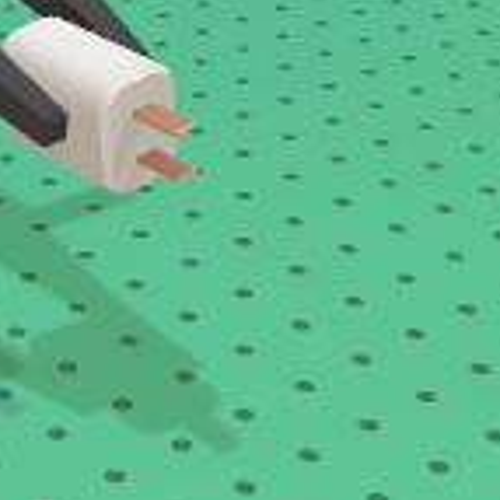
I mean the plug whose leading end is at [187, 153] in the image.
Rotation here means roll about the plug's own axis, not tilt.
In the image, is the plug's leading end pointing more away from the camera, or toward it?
Toward
